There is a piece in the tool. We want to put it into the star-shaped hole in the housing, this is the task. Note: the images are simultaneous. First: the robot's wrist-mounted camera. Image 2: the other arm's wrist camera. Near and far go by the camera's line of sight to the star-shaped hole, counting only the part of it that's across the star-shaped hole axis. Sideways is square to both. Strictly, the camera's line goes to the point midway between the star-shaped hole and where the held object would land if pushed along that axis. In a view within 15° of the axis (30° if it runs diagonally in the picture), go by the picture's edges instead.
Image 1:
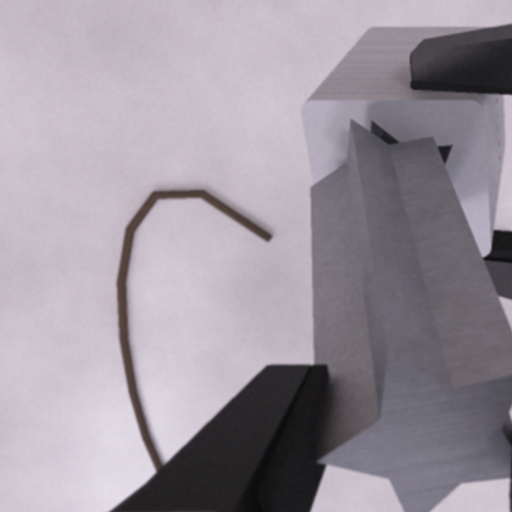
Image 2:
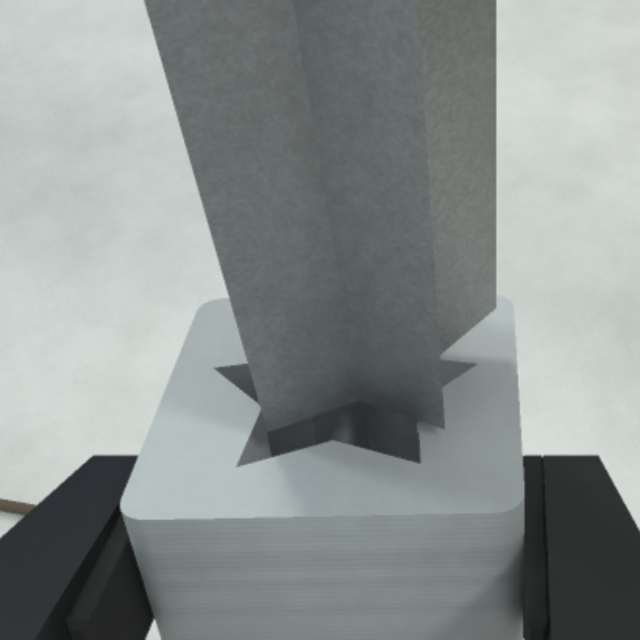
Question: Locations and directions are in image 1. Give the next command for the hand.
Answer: Tilt the piece's tail end 13° to the left and 7° further from the camera, pivoting on its tip. Shift the piece 0.35 cm to the right and 0.05 cm further from the camera. Then slide it straight in.

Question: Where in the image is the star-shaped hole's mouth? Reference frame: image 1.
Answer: [400, 183]

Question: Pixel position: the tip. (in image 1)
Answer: [381, 180]

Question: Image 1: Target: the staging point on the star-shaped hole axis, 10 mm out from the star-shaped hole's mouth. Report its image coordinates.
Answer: [392, 204]

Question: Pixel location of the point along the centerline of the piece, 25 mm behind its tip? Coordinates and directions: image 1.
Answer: [393, 235]

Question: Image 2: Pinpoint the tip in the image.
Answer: [363, 340]

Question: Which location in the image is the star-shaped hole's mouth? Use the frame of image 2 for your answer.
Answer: [341, 391]

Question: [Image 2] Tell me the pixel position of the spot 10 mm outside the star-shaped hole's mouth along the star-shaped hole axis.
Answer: [330, 297]

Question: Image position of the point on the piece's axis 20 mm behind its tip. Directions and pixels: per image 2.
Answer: [337, 165]

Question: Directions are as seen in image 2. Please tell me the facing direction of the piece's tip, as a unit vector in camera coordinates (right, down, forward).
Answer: [-0.01, 0.61, 0.79]

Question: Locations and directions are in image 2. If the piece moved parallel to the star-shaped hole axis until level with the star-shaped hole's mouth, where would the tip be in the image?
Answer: [367, 372]

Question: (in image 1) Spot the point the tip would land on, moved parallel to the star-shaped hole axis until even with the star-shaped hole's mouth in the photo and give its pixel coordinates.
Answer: [384, 173]
